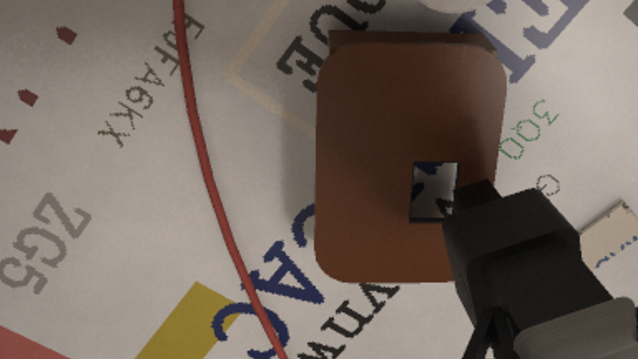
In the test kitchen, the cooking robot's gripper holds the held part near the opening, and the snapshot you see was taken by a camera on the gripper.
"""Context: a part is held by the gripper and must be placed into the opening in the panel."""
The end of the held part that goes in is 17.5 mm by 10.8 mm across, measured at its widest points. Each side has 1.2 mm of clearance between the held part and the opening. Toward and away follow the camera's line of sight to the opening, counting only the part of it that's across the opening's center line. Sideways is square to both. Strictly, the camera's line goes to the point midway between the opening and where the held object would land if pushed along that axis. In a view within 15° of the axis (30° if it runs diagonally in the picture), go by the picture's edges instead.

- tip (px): (474, 208)
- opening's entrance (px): (434, 193)
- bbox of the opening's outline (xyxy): [410, 163, 459, 221]
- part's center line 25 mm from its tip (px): (505, 254)
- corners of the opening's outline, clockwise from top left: (415, 163), (459, 163), (452, 221), (410, 221)
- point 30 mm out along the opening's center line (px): (452, 245)
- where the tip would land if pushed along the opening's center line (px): (468, 194)
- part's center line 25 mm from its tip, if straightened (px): (494, 254)
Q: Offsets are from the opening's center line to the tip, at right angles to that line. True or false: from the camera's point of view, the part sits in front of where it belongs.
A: False
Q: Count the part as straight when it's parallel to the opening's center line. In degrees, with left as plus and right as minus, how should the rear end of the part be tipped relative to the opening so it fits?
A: +6°
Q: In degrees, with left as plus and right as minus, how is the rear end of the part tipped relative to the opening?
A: -6°
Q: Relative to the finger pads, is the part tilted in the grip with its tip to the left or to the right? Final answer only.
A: left
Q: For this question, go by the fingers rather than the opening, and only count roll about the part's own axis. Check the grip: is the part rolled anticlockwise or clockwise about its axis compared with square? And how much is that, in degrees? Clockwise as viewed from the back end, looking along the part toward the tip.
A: 14 degrees anticlockwise
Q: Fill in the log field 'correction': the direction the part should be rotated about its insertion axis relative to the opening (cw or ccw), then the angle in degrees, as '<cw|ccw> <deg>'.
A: cw 17
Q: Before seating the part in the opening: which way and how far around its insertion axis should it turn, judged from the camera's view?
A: clockwise 17°
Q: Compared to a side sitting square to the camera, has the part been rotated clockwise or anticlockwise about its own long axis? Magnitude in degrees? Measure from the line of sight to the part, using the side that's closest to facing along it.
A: 19 degrees clockwise
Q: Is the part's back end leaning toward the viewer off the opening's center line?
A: no
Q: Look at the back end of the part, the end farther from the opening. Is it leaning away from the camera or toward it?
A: Away
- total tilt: 7 degrees
